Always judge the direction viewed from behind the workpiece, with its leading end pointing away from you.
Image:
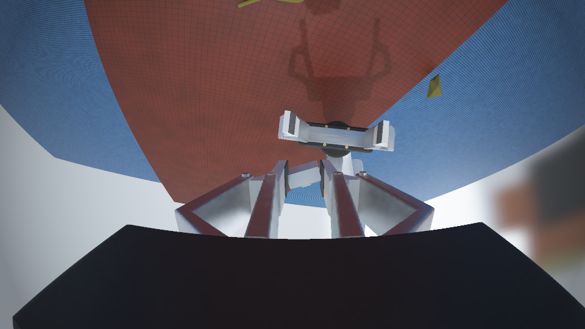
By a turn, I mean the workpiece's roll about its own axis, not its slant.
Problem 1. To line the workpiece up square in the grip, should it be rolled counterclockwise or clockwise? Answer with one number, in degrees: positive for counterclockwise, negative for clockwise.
-17
